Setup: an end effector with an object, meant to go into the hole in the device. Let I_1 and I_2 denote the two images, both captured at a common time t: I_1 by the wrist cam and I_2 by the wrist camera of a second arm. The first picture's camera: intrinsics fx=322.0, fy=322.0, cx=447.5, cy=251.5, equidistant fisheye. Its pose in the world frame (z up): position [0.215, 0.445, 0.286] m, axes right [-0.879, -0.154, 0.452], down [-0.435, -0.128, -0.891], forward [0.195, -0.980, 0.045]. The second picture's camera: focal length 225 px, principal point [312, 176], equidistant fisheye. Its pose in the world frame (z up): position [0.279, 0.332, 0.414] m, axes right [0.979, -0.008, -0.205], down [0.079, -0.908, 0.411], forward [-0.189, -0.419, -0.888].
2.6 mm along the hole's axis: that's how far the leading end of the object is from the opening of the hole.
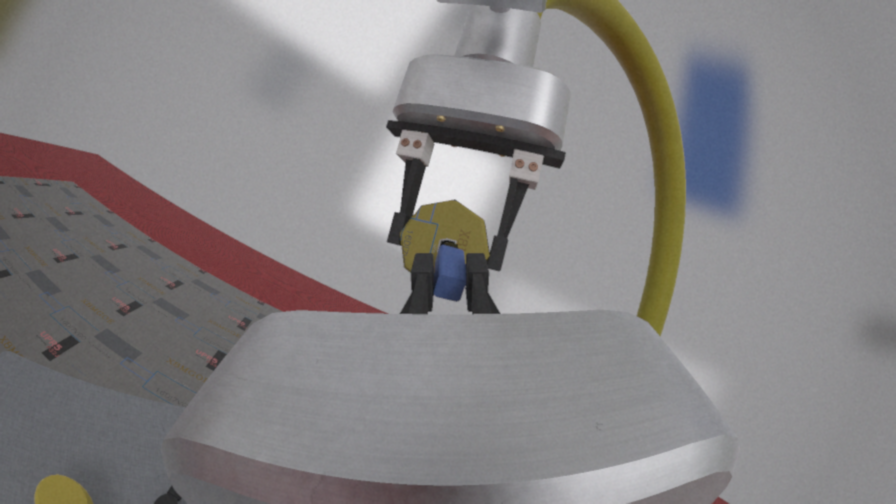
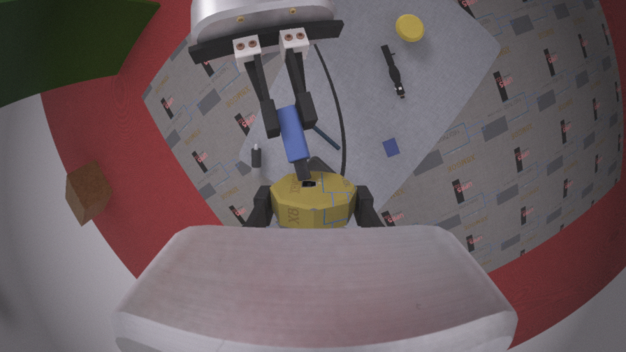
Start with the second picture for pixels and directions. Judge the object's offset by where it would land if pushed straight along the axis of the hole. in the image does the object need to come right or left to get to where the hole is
right
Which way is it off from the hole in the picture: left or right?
Left
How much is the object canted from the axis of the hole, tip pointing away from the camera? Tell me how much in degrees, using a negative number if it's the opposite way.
-25
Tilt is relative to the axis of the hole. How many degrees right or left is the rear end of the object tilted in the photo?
15° left.
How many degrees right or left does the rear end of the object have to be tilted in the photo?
15° right.
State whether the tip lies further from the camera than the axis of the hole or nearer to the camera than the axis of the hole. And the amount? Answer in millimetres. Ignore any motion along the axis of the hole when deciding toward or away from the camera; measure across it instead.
1 mm further
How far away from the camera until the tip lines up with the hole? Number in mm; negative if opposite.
-1
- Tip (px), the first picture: [449, 249]
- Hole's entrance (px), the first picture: [446, 247]
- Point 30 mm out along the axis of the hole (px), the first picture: [434, 240]
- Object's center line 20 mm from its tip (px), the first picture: [449, 263]
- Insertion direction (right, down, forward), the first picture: [0.17, 0.09, 0.98]
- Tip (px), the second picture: [305, 179]
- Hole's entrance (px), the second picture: [309, 183]
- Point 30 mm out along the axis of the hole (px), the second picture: [308, 134]
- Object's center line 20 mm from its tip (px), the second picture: [296, 147]
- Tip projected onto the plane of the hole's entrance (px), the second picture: [305, 183]
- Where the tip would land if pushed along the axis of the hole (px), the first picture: [450, 249]
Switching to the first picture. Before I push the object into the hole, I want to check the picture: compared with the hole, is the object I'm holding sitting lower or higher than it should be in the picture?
lower
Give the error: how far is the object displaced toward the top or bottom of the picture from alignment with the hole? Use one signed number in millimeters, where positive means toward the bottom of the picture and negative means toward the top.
+1 mm
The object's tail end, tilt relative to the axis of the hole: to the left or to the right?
Right
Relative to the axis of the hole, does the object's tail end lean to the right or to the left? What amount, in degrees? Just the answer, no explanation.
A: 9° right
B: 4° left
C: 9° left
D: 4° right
A
